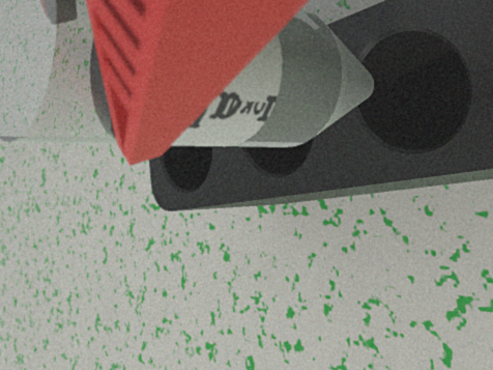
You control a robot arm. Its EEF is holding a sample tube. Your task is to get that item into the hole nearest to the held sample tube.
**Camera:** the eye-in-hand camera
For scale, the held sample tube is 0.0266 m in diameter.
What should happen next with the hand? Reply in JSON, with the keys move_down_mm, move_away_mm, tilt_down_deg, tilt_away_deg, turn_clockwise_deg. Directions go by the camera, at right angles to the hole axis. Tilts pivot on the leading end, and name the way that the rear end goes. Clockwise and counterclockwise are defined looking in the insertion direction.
{"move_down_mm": -0.1, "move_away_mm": -0.1, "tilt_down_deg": 0, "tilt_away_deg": 0, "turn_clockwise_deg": 0}
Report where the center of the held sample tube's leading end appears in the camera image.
[359, 84]
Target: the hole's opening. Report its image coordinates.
[405, 89]
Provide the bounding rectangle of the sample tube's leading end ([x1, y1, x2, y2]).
[346, 69, 373, 100]
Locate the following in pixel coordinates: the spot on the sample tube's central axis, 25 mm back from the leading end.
[278, 74]
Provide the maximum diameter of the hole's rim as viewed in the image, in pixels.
120
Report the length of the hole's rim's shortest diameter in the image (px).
113
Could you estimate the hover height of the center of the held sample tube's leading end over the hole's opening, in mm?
16.8
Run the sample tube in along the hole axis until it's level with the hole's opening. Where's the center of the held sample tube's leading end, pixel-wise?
[405, 89]
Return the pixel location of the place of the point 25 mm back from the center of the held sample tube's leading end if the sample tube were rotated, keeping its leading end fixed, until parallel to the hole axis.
[277, 75]
